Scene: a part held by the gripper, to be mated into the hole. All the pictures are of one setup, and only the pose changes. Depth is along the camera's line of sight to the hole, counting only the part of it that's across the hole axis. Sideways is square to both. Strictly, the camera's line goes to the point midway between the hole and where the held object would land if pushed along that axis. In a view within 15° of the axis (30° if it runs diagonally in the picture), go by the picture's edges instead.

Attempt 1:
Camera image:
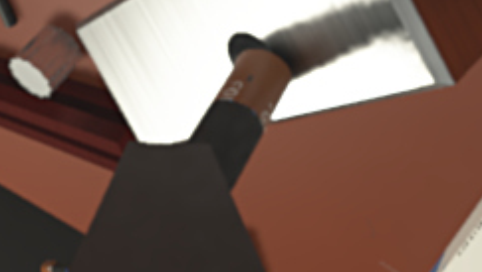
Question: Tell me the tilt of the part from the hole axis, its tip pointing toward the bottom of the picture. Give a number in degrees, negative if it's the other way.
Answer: -17
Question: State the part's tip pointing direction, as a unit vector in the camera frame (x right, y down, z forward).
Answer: [0.51, -0.67, 0.55]

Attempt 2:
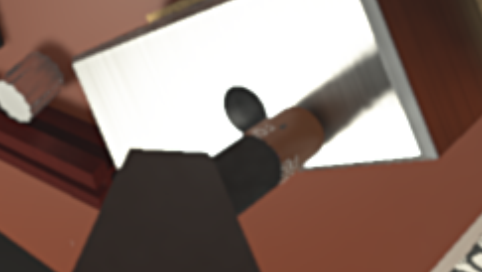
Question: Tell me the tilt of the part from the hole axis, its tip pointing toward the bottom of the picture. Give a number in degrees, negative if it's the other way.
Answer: 0
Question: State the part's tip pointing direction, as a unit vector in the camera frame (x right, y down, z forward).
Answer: [0.73, -0.37, 0.58]

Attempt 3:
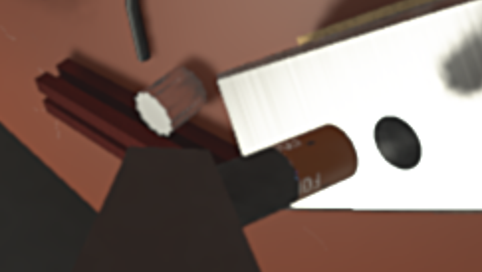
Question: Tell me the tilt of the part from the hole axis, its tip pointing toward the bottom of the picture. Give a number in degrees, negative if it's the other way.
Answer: 1
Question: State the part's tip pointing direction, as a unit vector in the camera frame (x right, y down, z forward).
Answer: [0.88, -0.29, 0.38]

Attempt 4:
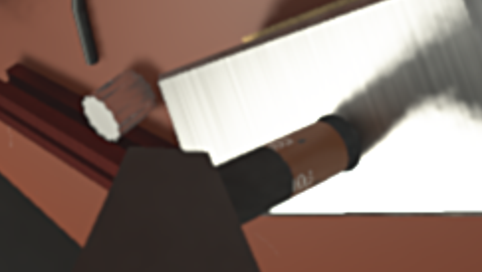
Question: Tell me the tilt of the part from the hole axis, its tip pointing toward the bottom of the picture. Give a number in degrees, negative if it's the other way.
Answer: 0
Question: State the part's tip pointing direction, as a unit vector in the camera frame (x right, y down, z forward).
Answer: [0.84, -0.29, 0.47]

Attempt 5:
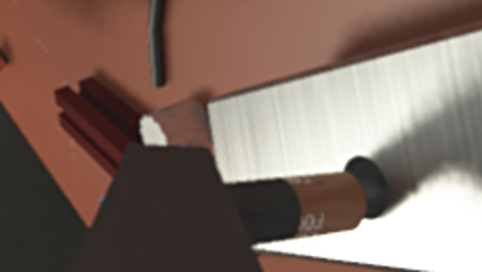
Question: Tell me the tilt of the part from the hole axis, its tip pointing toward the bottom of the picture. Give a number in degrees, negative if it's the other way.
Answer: 3
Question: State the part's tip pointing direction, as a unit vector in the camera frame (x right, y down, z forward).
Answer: [0.93, -0.03, 0.37]

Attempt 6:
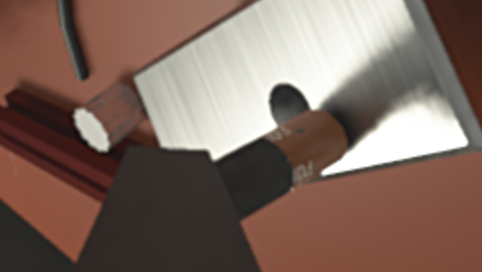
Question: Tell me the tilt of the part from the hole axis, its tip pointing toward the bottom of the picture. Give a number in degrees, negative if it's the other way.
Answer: -3
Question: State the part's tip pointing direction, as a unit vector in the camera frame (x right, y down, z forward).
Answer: [0.82, -0.35, 0.44]

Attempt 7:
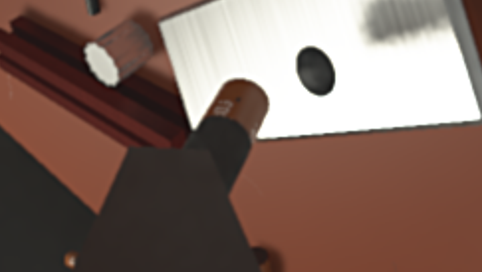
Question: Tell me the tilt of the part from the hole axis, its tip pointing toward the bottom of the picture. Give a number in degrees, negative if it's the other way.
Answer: -23
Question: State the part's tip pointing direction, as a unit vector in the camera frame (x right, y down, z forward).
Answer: [0.44, -0.52, 0.74]

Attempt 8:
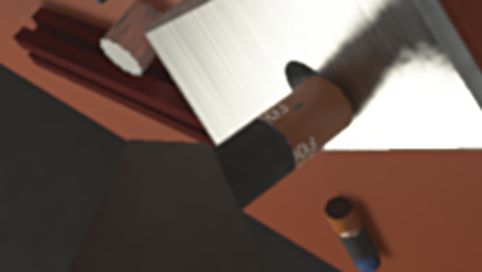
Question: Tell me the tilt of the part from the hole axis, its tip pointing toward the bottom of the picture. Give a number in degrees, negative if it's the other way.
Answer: 2
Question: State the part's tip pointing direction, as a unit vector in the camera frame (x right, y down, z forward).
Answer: [0.80, -0.52, 0.29]
